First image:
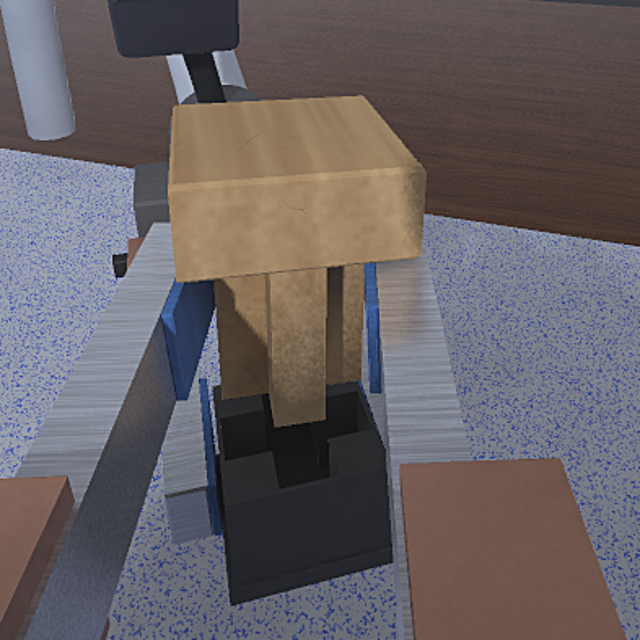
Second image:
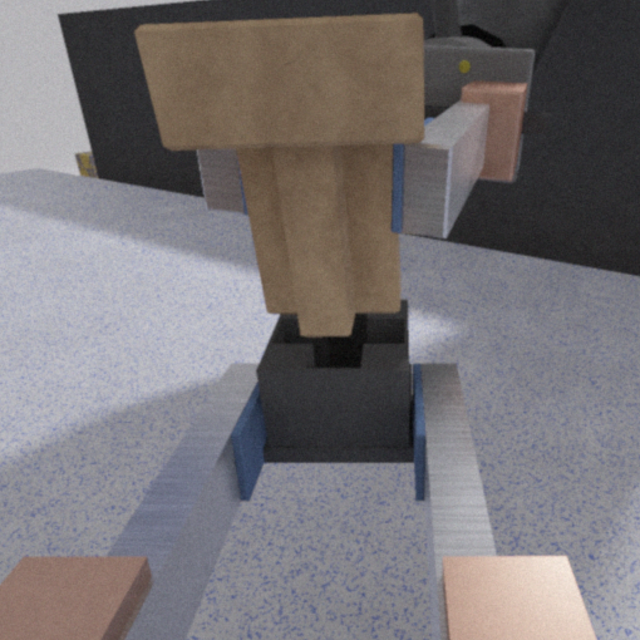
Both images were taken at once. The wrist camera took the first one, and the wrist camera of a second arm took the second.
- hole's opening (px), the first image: (295, 423)
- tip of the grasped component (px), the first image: (289, 376)
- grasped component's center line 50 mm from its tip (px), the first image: (286, 210)
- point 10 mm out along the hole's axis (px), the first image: (293, 394)
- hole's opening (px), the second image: (340, 330)
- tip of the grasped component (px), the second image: (336, 304)
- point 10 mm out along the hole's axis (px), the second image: (338, 301)
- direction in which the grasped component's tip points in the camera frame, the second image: [0.04, 0.87, 0.49]
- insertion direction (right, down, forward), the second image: [0.00, 0.87, 0.49]
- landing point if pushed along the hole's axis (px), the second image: (339, 339)
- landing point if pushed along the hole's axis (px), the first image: (291, 410)

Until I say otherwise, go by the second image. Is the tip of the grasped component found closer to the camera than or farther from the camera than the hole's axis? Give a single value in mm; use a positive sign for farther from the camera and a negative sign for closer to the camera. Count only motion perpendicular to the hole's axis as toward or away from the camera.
-5.0

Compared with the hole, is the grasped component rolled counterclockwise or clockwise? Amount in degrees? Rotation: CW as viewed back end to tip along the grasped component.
clockwise, 2°

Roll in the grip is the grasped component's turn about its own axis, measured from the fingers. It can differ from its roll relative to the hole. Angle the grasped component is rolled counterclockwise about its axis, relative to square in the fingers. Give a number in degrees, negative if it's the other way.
+13

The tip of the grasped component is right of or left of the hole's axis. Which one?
left

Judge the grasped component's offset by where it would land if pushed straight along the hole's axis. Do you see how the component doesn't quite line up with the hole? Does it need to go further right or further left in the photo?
It needs to go further right.

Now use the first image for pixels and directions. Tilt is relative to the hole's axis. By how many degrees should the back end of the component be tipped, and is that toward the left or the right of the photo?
2°, toward the left.

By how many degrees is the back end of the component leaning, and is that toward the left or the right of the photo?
2°, toward the right.
